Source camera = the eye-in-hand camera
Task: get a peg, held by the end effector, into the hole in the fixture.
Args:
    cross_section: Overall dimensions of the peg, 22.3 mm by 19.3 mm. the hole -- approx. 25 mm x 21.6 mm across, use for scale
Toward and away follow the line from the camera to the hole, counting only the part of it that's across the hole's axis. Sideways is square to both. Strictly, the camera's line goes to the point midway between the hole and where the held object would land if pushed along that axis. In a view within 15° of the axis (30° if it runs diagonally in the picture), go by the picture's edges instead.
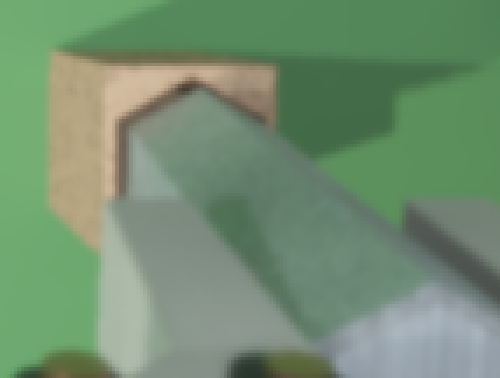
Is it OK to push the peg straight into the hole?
No. Tilt the peg's back end 6.3 degrees up in the image, pivoting on its tip. Then guide it straight in.
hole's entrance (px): (190, 163)
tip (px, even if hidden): (197, 164)
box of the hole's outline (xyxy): [114, 80, 267, 245]
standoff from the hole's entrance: 2.3 mm
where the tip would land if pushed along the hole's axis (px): (193, 162)
